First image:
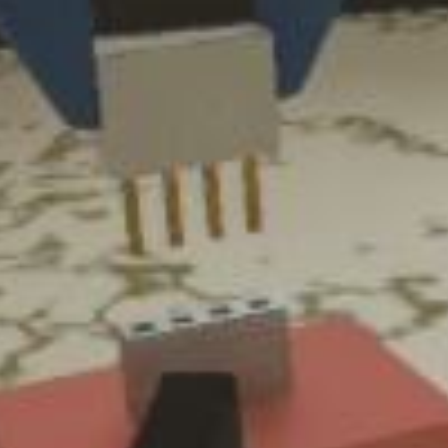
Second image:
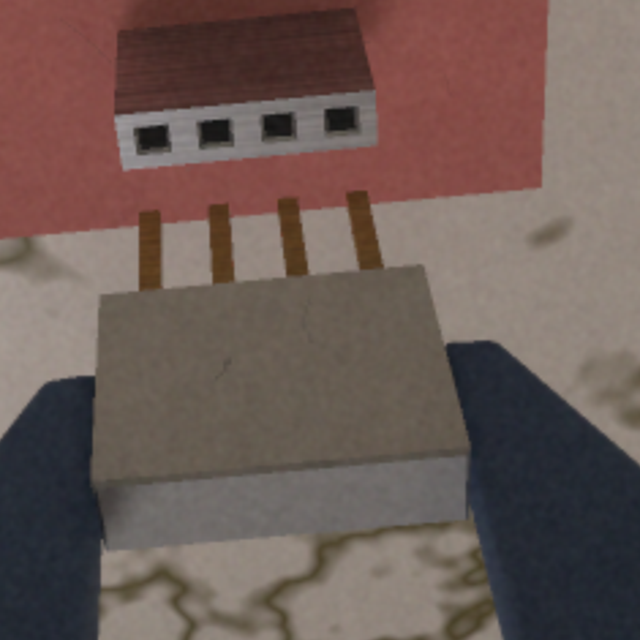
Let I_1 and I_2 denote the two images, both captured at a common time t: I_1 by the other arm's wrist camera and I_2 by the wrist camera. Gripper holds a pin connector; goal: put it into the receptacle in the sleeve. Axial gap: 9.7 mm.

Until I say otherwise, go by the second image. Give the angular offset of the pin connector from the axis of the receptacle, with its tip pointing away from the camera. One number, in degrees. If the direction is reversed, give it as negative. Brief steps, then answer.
If it were straight, the pin connector would be seen about 41° from end-on
It's seen about 41° from end-on
Its rear end leans 41 - 41 = 0°
Final answer: 0
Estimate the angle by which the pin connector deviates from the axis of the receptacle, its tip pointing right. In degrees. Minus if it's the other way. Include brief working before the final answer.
Tip at [253, 208]
20 mm back along its center line: [276, 430]
If it were straight, that would be at [275, 430]
The difference has a component of 0.5 px right
At about 16.6 px/mm, that's 0.5 / 16.6 = 0.0 mm
Its rear end leans asin(0.0 / 20) = 0° that way
Final answer: 0
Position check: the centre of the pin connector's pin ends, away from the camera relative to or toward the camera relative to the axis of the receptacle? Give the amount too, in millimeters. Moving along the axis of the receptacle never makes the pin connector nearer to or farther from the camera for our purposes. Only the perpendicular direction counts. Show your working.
The second image: tip at [253, 208], receptacle at [247, 130]
The first image: tip at [196, 241], receptacle at [201, 315]
Let g be the gap along the axis, d the offset away from the second image's camera, and s the offset to the right in the second image
s ≈ -0.1 mm
In the second image it looks 5.7 mm out along the axis: 0.61 g + 0.79 d = 5.7
In the first image it looks 9.0 mm out along the axis: 0.93 g + 0.34 d - 0.1 s = 9.0
Solving: g = 9.8 mm, d = -0.3 mm
Final answer: 0.3 mm toward
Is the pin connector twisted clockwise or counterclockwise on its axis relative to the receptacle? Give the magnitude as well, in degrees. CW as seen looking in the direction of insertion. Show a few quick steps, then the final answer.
Across its tip, its midline runs from [140, 219] to [367, 198]
Matched to the receptacle, that would run from [140, 219] to [367, 198]
So it's rolled about 0°
Final answer: 0°
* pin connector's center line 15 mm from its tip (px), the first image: [185, 122]
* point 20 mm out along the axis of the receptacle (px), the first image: [187, 159]
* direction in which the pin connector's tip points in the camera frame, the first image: [0.04, 0.92, 0.40]
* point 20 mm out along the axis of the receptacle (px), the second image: [266, 315]
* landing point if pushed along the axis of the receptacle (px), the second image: [245, 128]
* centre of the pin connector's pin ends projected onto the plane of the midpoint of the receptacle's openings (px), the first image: [203, 315]
